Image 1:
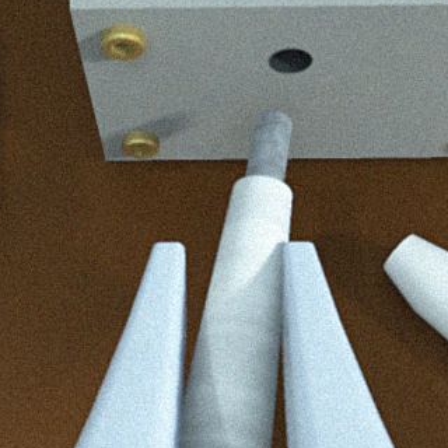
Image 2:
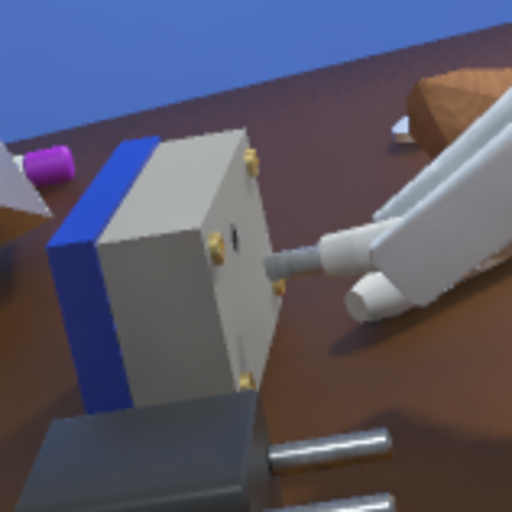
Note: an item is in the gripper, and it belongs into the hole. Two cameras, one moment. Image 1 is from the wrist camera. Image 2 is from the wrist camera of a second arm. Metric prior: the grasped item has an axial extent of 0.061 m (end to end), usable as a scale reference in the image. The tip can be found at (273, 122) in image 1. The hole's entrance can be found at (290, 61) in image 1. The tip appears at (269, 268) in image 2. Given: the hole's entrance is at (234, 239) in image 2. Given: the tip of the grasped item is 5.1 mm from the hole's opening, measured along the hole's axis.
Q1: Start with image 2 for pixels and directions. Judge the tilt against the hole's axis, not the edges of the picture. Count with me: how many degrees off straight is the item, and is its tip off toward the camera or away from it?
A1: 10 degrees, away from the camera.
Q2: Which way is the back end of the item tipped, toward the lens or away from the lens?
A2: Toward the lens
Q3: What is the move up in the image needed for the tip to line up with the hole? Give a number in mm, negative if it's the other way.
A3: +5.9
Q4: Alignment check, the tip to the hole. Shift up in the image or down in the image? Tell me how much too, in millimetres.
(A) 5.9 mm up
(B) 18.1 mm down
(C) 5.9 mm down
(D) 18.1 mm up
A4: A
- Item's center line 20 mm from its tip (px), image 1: (251, 261)
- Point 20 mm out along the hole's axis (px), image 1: (294, 210)
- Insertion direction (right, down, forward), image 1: [0.00, -0.94, 0.33]
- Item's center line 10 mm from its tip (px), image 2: (324, 258)
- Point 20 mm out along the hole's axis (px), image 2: (350, 221)
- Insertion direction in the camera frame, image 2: [-0.96, 0.18, 0.22]
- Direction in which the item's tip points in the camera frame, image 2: [-0.90, 0.23, 0.38]
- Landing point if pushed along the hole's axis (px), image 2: (240, 273)
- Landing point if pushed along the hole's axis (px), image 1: (272, 86)
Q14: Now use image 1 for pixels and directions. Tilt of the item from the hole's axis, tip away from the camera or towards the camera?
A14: Away
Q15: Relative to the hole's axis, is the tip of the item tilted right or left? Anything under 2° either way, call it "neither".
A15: Right
